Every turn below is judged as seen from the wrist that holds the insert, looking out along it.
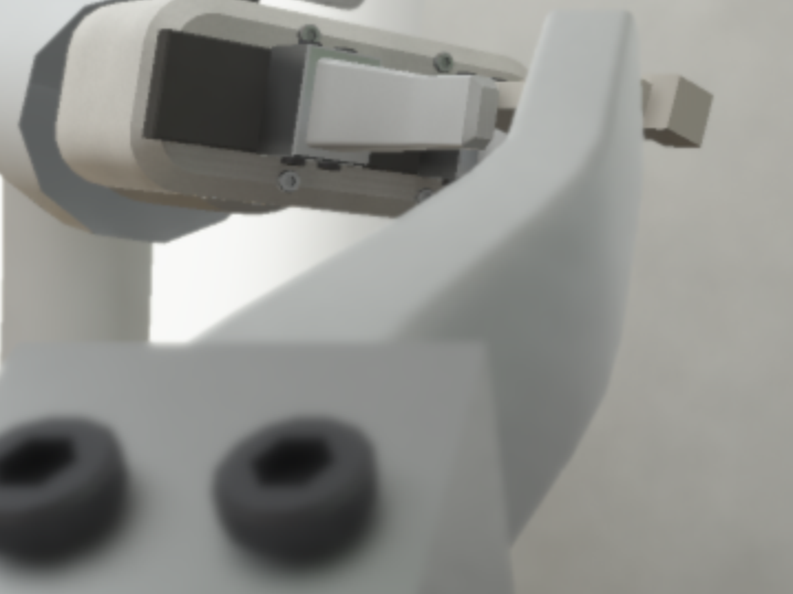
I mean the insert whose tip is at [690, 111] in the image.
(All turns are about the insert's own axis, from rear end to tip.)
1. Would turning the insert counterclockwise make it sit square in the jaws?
No

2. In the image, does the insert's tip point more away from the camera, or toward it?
Toward
